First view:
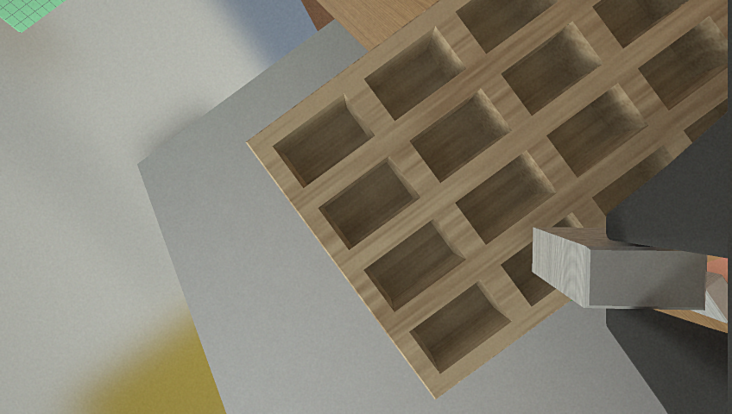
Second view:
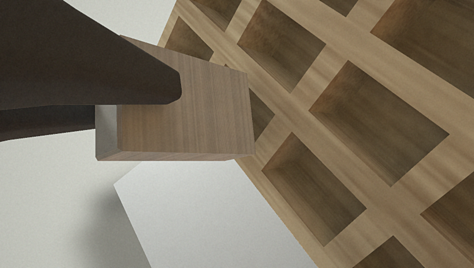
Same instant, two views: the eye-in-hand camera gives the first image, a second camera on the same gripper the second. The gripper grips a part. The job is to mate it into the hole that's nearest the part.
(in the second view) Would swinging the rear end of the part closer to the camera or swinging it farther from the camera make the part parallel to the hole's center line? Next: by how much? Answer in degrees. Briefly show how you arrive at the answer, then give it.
If it were straight, the part would be seen about 42° from end-on
It's seen about 46° from end-on
Its rear end leans 46 - 42 = 4° farther from the camera, so its tip points closer to the camera
Answer: 4° closer

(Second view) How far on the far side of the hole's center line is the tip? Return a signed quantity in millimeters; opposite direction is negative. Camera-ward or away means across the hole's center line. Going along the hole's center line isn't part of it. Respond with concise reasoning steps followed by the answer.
The second view: tip at (237, 118), hole at (235, 106)
The first view: tip at (574, 249), hole at (551, 259)
Let g be the gap along the axis, d the offset away from the second view's camera, and s the offset downward in the second view
s ≈ 3.3 mm
In the second view it looks -0.7 mm out along the axis: 0.67 g + 0.74 d - 0.02 s = -0.7
In the first view it looks -4.3 mm across the axis (down is positive): 1.0 d + 0.04 s = -4.3
Solving: g = 3.9 mm, d = -4.4 mm
Answer: -4.4

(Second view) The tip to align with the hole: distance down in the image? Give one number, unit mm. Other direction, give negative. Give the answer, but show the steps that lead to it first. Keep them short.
Tip at (237, 118), hole at (235, 106)
Gap along the axis ≈ 3.9 mm
Pushed straight in, it lands at (246, 119)
Its miss has a component of 11.2 px down in the image
Scale that way ≈ 3.35 px/mm
Offset = 11.2 / 3.35 = 3.3 mm
Answer: -3.3

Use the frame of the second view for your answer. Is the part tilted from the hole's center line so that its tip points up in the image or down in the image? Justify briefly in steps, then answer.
Tip at (237, 118)
20 mm back along its center line: (176, 109)
If it were straight, that would be at (180, 115)
The difference has a component of 4.8 px up in the image
At about 4.27 px/mm, that's 4.8 / 4.27 = 1.1 mm
Its rear end leans asin(1.1 / 20) = 3° that way, so its tip points down in the image
Answer: Down

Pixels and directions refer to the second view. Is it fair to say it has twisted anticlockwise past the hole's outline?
No

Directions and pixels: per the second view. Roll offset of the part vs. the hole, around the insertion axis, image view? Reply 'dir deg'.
cw 36
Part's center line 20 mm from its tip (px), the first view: (607, 263)
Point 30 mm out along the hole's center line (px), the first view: (609, 275)
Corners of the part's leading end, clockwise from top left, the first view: (534, 229), (615, 230), (614, 269), (534, 268)
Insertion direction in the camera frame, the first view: [0.00, 0.00, 1.00]
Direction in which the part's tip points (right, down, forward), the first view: [0.08, -0.06, 1.00]
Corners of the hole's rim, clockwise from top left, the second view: (225, 63), (275, 114), (247, 153), (204, 100)
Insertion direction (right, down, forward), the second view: [0.66, 0.00, 0.75]
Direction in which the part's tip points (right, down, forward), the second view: [0.72, 0.07, 0.70]
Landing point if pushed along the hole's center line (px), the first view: (567, 248)

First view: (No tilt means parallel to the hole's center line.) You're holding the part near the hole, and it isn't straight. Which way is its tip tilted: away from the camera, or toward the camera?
away

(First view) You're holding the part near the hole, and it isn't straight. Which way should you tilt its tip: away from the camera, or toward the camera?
toward
